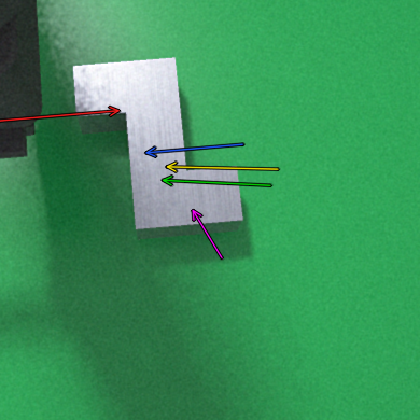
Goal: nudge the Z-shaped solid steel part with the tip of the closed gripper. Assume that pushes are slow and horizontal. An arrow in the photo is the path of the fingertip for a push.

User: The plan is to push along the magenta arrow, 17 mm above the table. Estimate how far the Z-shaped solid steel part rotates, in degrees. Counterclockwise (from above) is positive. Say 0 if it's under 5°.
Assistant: 0
